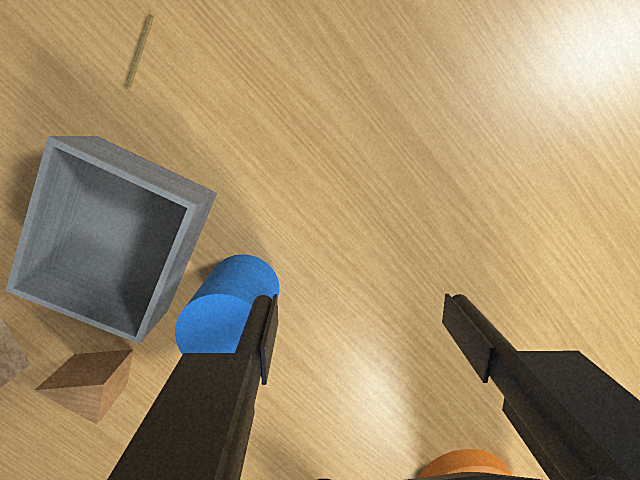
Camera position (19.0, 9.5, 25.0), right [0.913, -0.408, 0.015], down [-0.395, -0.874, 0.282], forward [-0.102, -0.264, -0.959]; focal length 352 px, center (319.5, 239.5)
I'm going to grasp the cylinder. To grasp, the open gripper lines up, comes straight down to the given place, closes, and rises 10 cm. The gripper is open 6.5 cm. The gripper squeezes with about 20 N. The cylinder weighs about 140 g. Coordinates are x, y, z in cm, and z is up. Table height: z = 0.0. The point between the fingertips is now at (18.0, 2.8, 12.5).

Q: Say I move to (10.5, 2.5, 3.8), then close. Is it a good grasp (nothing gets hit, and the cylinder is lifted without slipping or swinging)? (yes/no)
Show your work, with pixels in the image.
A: Open fingertips: (188, 293) and (288, 292)
Their height above the table: 3.8 cm
Way in: clear.
The fingers overlap it by 3.1 cm from their tips.
Width at the pads: 5.1 cm
Once gripped, the pads press on it about 15° from head-on.
Weight: about 140 g
Center of mass: (234, 308), 1.3 cm horizontally from the middle of where it's gripped
The pads can hold that.
Answer: yes

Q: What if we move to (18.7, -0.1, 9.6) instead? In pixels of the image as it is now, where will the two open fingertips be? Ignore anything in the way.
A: (322, 323) and (453, 322)

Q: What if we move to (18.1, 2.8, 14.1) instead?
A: (275, 329) and (460, 328)

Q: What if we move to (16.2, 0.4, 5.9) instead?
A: (279, 301) and (388, 301)

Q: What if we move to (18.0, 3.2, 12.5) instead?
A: (273, 300) and (440, 300)
